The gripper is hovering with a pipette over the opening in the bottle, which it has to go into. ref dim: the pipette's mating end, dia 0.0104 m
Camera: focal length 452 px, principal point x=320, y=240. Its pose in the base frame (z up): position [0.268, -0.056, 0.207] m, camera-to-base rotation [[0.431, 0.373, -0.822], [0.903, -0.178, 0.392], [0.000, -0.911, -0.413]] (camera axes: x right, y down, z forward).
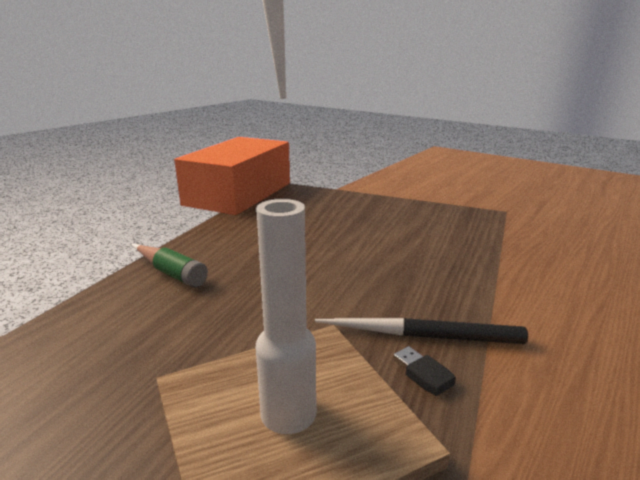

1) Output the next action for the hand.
Swing the pipette's top 4° to the right and 2° nearer to the camera, pivoting on its tip. Move the pipette 2.3 mm to the left and 2.2 mm further from the camera. Then push it straight in.
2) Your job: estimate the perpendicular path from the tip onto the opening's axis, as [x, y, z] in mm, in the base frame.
[-2.8, -1.4, 0.0]
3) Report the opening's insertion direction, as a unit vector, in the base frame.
[0.00, 0.00, -1.00]
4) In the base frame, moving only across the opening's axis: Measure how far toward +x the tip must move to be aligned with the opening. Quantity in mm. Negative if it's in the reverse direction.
-2.8
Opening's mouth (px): x=280, y=207
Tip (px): x=283, y=98
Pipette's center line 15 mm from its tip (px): x=278, y=50
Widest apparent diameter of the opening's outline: 32 px
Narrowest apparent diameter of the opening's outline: 11 px
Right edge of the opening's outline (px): x=296, y=206
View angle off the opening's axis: 70°
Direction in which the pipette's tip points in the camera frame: [0.08, 0.92, 0.38]
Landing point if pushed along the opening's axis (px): x=286, y=209
